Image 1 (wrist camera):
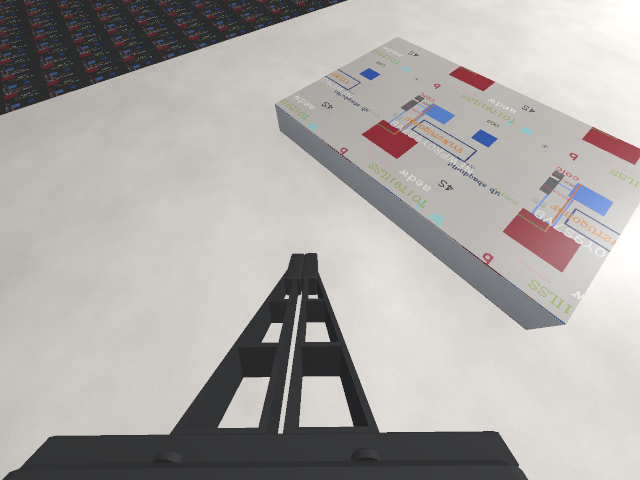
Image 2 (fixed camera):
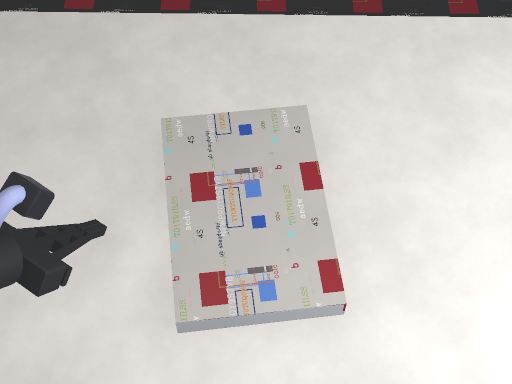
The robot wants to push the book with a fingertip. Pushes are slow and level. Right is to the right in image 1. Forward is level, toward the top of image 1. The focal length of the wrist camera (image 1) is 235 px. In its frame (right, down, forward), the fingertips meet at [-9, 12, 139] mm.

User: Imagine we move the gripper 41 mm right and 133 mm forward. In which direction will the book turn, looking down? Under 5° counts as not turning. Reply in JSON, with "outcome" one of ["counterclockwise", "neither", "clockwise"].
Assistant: {"outcome": "clockwise"}
